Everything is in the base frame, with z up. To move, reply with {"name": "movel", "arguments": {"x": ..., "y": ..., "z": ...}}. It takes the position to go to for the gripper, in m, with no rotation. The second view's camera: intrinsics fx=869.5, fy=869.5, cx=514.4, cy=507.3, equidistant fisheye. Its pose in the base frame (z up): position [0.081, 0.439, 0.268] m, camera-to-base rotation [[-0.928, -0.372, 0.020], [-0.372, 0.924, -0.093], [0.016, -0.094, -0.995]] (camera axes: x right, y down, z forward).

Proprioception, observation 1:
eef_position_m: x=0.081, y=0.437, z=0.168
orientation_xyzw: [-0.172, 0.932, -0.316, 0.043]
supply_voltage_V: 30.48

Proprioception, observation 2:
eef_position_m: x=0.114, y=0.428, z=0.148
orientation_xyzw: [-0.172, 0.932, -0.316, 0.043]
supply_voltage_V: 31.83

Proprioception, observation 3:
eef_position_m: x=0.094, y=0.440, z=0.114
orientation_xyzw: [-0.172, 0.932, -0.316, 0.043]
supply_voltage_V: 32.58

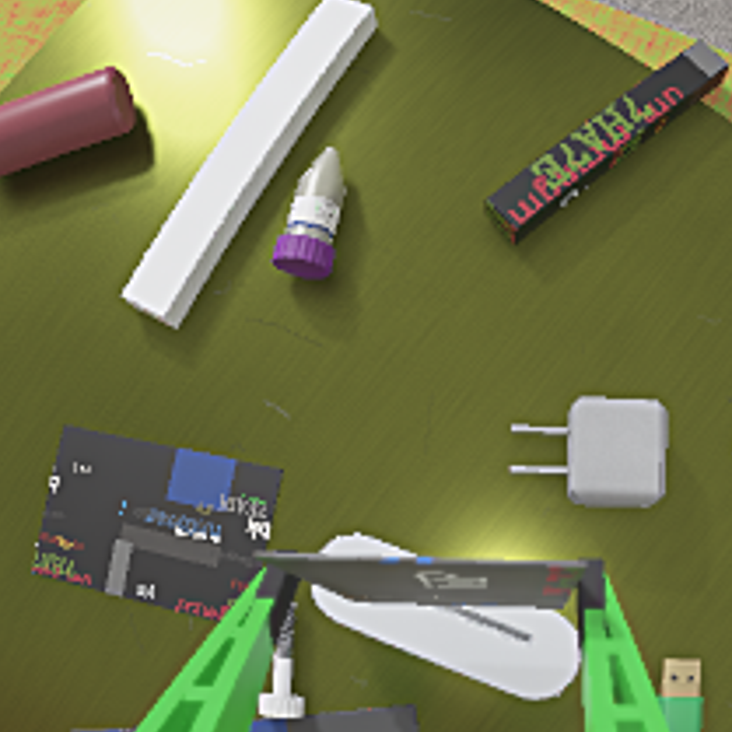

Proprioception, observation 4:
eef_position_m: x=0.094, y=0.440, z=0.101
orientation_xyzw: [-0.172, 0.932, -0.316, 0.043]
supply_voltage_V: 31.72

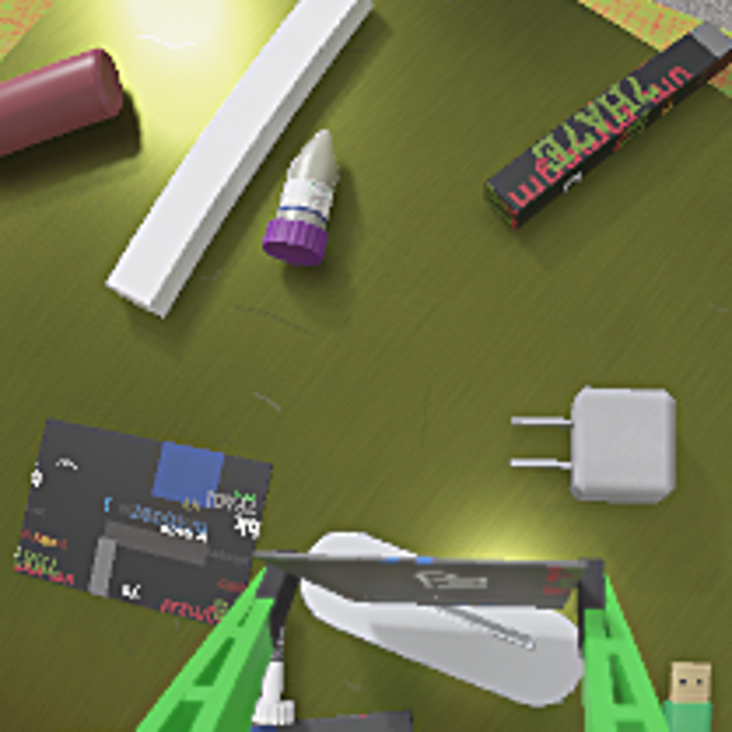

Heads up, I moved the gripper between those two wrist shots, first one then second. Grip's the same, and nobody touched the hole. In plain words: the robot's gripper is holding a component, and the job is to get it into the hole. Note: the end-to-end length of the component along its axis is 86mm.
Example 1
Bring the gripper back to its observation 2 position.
{"name": "movel", "arguments": {"x": 0.114, "y": 0.428, "z": 0.148}}
